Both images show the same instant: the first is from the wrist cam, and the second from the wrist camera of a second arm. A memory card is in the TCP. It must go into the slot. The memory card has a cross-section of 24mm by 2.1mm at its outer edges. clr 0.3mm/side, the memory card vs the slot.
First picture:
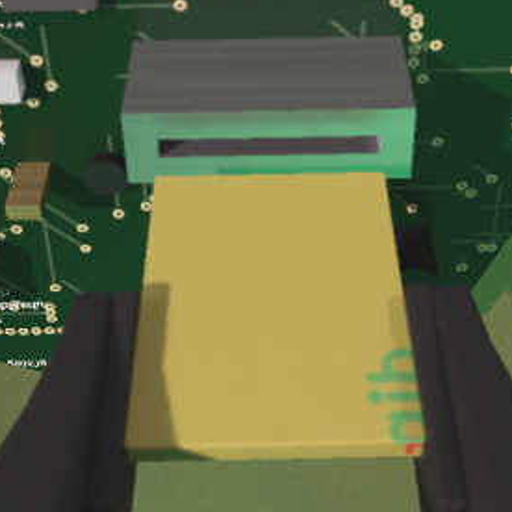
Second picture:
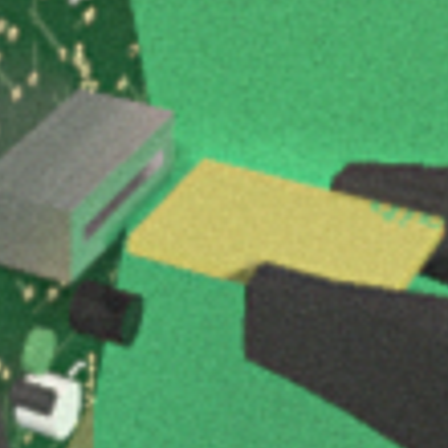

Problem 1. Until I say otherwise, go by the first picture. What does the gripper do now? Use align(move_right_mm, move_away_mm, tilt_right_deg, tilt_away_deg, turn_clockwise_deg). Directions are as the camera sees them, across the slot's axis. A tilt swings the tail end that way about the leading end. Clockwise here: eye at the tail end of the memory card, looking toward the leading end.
align(0.0, 0.2, 0, 0, 0)
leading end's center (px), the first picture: [269, 180]
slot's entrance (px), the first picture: [269, 146]
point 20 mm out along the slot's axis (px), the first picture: [271, 285]
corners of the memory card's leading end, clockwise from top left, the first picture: [155, 175], [383, 170], [382, 185], [156, 190]
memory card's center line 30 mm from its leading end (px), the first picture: [274, 430]
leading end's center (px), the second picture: [166, 203]
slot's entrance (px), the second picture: [124, 194]
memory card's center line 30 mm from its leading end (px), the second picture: [398, 265]
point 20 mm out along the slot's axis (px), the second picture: [273, 233]
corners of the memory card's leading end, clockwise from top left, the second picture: [202, 158], [201, 173], [127, 252], [127, 236]
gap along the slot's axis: 5.7 mm
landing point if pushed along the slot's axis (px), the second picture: [124, 193]
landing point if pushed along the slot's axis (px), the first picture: [269, 145]
